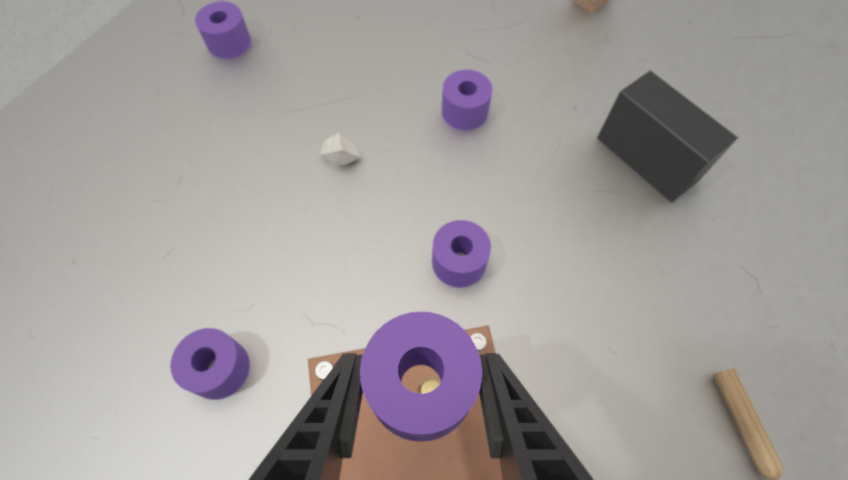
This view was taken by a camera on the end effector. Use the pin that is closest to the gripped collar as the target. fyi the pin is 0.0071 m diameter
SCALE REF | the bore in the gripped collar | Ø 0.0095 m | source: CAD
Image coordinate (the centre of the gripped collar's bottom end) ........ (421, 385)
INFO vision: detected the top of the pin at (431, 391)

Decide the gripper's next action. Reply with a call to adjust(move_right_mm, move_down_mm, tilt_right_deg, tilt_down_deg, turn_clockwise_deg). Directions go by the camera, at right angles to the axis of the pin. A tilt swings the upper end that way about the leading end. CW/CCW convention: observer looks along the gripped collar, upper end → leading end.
adjust(2.7, 0.1, 0, 0, 0)
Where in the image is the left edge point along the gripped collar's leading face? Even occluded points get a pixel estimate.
(368, 385)
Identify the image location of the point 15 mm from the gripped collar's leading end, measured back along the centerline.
(421, 372)
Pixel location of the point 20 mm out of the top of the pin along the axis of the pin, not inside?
(433, 374)
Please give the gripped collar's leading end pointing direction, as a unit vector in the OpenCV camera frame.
[0.00, 0.43, 0.90]
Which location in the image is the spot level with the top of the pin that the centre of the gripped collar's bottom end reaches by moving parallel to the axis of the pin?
(421, 390)
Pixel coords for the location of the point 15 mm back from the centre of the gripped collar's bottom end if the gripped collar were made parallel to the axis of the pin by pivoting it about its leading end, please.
(421, 372)
